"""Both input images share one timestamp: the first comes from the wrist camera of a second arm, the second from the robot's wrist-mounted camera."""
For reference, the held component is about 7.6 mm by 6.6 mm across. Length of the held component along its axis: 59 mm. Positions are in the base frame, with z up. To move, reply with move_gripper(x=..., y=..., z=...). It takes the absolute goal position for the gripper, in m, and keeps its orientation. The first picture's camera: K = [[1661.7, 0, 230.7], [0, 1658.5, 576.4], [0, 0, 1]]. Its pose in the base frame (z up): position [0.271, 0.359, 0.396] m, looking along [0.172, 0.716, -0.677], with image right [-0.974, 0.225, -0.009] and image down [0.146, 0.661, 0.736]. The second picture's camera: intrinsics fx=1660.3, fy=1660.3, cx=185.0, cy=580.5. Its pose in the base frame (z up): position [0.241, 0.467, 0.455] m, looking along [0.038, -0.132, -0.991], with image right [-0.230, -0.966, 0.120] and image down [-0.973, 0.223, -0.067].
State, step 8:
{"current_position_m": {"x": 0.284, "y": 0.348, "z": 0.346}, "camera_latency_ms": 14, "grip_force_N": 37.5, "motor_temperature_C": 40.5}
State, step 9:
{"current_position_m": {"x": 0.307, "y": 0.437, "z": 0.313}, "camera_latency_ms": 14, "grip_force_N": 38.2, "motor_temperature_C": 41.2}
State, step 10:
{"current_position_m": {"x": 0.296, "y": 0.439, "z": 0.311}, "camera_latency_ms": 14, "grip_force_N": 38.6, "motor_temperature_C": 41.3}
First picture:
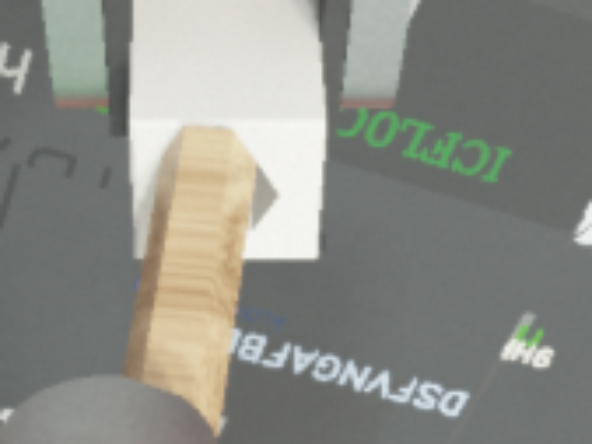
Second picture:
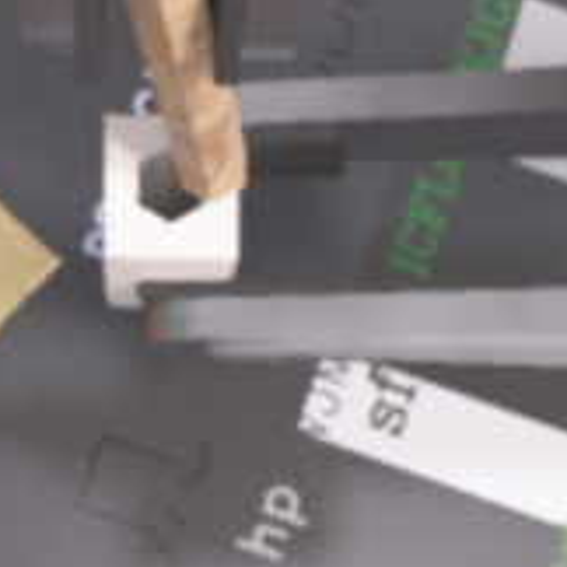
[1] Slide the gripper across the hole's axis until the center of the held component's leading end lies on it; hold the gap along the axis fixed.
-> move_gripper(x=0.296, y=0.444, z=0.311)
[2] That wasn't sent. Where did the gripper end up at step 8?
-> {"x": 0.284, "y": 0.348, "z": 0.346}
